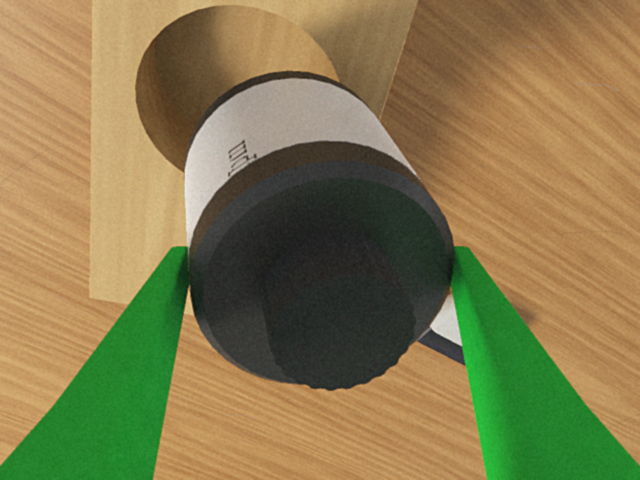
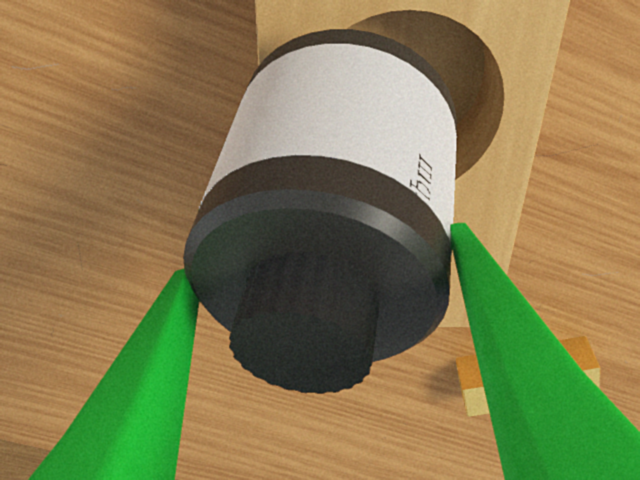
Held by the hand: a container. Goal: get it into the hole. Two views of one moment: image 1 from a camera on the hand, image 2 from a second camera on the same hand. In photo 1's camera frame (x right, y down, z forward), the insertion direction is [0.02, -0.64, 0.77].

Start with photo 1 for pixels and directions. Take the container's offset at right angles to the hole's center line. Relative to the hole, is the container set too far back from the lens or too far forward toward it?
Too far back from the lens, 5.4 mm.
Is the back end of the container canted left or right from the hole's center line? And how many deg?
right, 10°
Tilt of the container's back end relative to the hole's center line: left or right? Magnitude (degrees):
right, 10°
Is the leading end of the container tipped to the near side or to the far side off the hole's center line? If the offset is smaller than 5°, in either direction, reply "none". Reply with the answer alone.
far side
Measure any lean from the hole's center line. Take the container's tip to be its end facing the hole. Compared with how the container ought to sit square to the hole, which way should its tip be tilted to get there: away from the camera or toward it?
Toward it
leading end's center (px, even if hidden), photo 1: (286, 166)
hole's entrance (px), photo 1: (239, 107)
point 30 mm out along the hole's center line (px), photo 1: (223, 177)
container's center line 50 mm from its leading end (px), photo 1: (328, 290)
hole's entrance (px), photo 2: (400, 112)
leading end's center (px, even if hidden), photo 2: (349, 119)
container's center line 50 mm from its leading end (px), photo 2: (312, 297)
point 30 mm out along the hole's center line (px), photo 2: (416, 178)
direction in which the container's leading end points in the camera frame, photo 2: [0.16, -0.73, 0.67]
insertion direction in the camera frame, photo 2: [-0.02, -0.61, 0.80]
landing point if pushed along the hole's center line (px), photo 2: (346, 93)
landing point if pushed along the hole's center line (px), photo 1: (289, 136)
